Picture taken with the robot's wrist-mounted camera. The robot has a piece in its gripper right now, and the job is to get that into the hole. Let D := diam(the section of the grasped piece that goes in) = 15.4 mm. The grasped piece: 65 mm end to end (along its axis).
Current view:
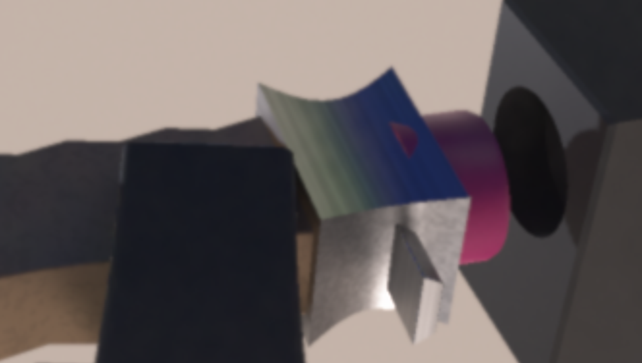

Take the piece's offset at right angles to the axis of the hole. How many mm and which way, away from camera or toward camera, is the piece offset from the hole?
3.6 mm toward the camera.

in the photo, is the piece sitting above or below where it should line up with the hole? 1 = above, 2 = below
2

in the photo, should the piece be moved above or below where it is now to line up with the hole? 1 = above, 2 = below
1

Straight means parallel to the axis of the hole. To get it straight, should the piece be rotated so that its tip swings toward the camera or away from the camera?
Away from the camera

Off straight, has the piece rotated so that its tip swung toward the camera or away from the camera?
Toward the camera

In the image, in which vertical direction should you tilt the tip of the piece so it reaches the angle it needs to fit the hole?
Up

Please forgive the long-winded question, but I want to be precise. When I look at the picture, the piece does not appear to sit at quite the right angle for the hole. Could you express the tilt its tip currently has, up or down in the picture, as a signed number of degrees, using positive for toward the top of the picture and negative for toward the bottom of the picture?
-1.8°
